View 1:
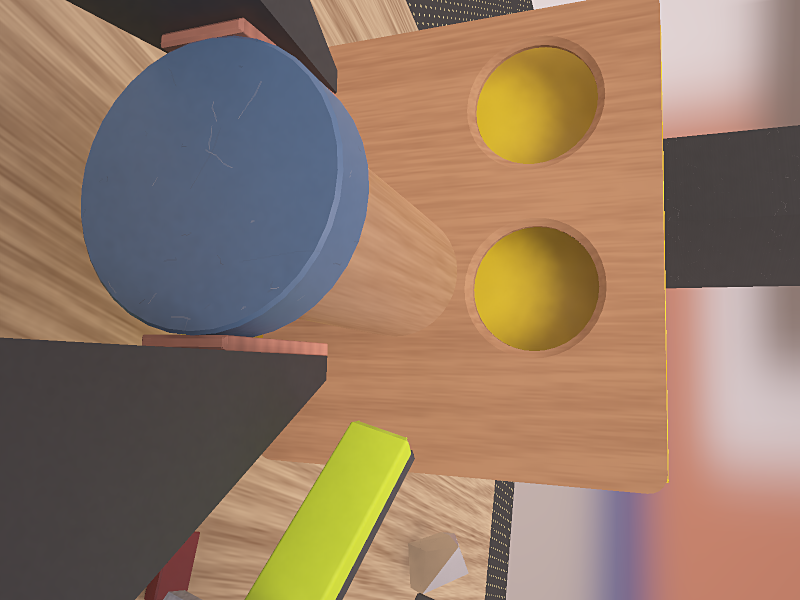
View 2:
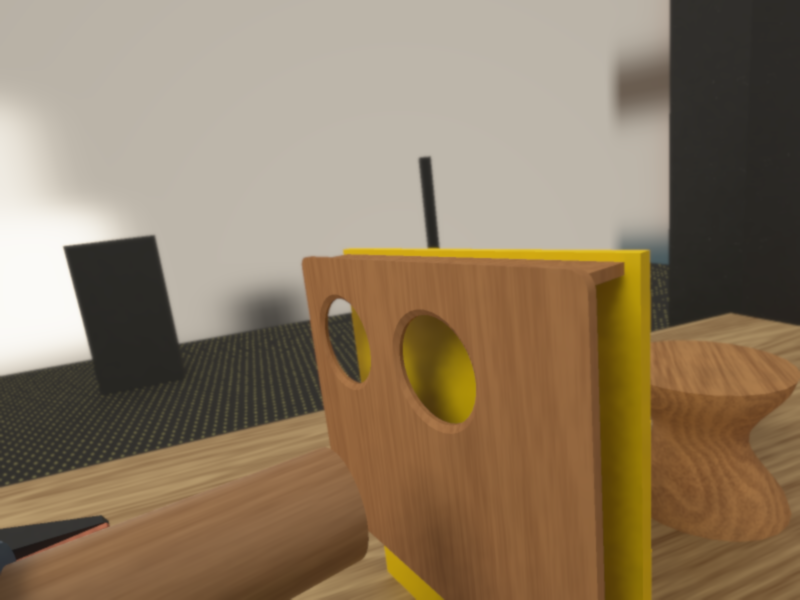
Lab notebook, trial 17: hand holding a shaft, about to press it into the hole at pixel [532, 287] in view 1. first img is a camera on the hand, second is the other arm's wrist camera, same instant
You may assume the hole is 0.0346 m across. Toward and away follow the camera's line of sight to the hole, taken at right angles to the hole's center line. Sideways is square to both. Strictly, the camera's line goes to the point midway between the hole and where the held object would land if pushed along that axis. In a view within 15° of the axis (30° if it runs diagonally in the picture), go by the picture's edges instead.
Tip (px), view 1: (395, 273)
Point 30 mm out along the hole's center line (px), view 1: (507, 271)
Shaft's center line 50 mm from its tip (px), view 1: (296, 226)
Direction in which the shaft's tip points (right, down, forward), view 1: [0.32, 0.12, 0.94]
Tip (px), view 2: (338, 502)
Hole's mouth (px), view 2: (430, 371)
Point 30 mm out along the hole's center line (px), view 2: (344, 406)
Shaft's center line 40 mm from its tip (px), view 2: (175, 577)
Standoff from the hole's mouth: 36.2 mm
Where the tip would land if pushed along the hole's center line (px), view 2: (439, 448)
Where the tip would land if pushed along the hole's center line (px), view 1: (444, 291)
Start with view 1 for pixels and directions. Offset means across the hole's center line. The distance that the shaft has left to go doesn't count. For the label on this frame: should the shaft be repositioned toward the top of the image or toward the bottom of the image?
Top
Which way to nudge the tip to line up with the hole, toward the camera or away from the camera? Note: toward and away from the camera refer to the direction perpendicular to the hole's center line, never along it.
Toward
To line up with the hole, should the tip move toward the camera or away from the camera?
Toward
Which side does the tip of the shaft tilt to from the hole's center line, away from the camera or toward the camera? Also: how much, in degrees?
Away, 3 degrees
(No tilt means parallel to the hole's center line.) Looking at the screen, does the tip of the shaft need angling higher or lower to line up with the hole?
Higher
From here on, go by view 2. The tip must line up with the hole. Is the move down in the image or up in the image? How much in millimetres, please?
Up, 21.8 mm
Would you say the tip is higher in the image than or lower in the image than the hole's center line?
Lower
